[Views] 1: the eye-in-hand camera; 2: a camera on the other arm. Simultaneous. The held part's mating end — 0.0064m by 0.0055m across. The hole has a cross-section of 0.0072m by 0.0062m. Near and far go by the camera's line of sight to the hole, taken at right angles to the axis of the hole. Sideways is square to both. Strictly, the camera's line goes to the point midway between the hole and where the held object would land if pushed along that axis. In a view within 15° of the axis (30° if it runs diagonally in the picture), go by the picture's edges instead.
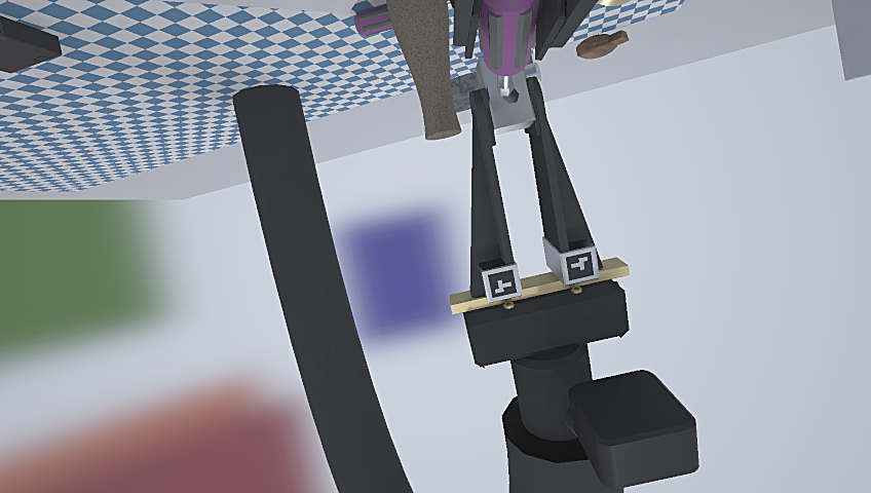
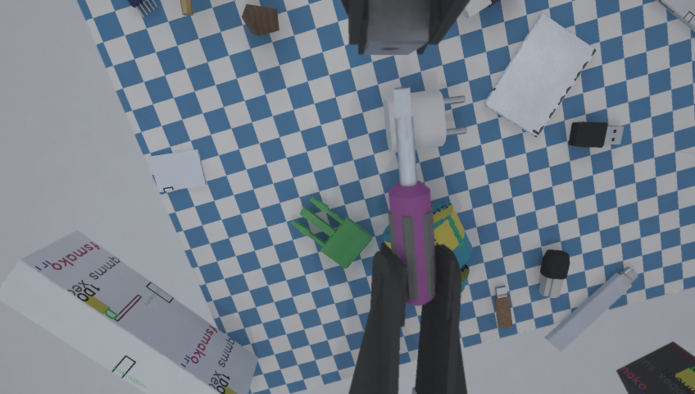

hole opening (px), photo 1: (511, 95)
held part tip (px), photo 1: (505, 89)
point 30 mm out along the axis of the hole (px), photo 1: (524, 72)
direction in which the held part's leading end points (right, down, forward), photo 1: [0.14, -0.01, 0.99]
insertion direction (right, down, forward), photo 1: [0.02, -0.03, 1.00]
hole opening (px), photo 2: (389, 48)
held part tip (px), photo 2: (401, 87)
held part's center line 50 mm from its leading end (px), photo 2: (411, 223)
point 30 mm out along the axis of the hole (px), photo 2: (387, 140)
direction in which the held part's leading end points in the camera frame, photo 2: [-0.12, -0.95, -0.30]
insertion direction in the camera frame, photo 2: [0.00, -0.97, -0.26]
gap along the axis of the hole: 12.2 mm
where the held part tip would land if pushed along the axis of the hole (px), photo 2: (403, 48)
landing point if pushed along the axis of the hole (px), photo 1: (501, 98)

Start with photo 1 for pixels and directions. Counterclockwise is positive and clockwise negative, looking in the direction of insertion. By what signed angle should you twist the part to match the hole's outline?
+18.4°

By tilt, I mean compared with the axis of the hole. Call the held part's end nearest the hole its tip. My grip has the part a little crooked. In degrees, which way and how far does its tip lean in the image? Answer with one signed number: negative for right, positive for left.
-7.2°

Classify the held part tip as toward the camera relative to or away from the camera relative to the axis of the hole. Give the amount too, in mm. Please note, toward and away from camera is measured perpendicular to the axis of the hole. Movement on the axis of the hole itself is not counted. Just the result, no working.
toward, 2.8 mm

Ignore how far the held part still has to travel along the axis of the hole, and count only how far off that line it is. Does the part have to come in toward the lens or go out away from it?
out
